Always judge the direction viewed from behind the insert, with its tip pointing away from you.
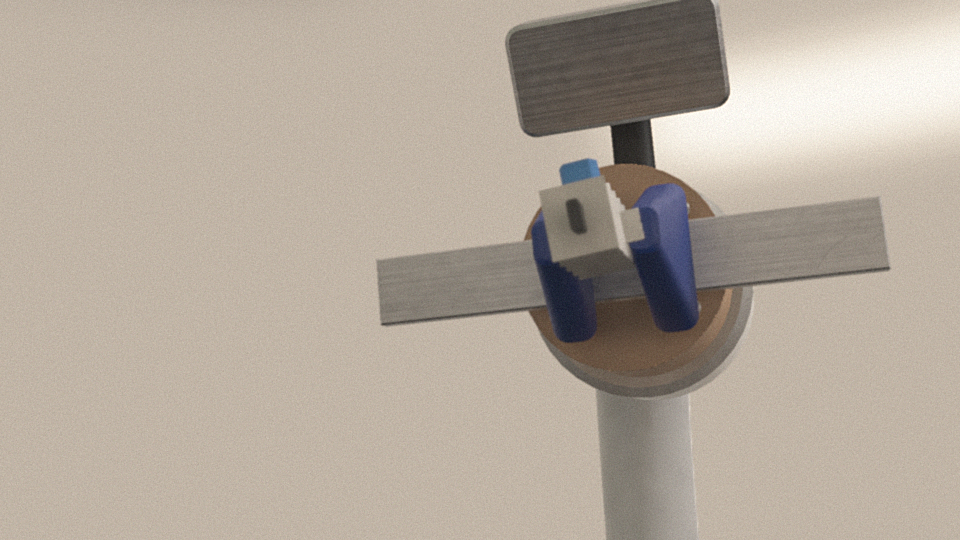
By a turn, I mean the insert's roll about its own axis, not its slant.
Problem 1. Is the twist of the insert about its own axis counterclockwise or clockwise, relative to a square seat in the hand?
Clockwise

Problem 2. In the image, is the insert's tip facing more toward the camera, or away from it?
Toward
